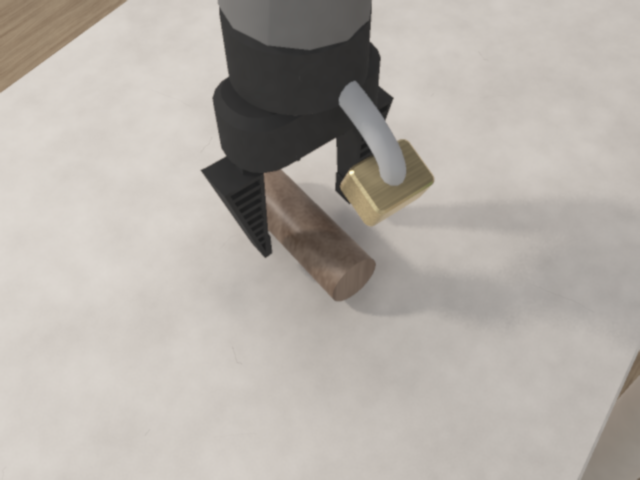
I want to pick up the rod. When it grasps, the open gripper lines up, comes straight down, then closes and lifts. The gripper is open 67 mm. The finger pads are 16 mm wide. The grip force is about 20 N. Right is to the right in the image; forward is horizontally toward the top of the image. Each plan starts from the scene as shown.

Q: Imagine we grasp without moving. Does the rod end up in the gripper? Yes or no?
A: Yes

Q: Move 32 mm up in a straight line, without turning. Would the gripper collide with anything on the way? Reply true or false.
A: false

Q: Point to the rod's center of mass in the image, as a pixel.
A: [301, 226]

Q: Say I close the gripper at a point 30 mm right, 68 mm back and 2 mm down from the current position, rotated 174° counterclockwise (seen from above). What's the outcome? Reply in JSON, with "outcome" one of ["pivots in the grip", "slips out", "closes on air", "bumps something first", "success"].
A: {"outcome": "closes on air"}

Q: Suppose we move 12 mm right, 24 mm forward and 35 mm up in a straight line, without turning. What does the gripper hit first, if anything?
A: Nothing

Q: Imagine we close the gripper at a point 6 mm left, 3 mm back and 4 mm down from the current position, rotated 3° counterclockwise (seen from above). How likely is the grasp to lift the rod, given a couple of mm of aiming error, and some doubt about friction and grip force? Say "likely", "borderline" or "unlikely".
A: likely

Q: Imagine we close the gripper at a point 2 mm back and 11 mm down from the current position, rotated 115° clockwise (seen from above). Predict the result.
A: A finger hits the rod on the way in.

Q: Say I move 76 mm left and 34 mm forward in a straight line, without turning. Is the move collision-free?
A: No

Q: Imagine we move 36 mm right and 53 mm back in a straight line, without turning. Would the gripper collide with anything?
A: No.

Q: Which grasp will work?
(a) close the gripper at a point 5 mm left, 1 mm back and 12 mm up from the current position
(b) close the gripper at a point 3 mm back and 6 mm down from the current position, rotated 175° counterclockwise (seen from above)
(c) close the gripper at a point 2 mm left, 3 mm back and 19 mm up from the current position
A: (b)

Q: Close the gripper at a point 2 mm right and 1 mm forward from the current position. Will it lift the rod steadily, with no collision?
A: Yes.

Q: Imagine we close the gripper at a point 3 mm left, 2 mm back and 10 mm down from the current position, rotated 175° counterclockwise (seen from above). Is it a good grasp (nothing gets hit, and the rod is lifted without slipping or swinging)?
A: Yes.

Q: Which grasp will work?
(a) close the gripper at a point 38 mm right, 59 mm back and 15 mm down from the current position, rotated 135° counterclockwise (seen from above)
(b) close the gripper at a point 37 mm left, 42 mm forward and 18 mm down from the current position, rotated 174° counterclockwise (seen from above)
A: (b)
